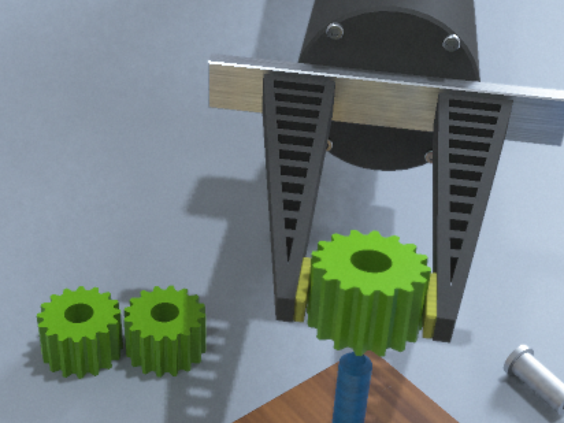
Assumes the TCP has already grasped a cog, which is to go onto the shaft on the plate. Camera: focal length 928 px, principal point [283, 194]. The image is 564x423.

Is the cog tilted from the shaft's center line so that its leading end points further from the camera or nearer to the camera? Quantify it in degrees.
Nearer, 6°
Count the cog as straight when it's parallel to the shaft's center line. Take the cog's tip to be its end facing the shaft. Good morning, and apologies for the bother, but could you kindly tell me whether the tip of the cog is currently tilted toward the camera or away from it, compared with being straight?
Toward
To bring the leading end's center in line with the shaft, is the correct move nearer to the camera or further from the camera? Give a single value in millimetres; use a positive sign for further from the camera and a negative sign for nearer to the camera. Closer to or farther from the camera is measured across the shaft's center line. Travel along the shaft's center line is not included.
-0.6
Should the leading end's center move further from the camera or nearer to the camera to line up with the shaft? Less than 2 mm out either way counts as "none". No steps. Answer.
none
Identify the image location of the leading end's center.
[363, 320]
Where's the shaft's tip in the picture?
[356, 358]
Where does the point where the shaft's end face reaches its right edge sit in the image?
[365, 360]
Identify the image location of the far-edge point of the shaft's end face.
[357, 352]
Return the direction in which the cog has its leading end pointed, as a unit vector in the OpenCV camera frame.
[-0.06, 0.87, 0.48]
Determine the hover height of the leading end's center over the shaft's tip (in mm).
11.9 mm
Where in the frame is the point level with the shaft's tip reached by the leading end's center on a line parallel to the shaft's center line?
[358, 357]
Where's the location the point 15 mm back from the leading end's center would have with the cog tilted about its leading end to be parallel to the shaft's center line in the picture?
[370, 269]
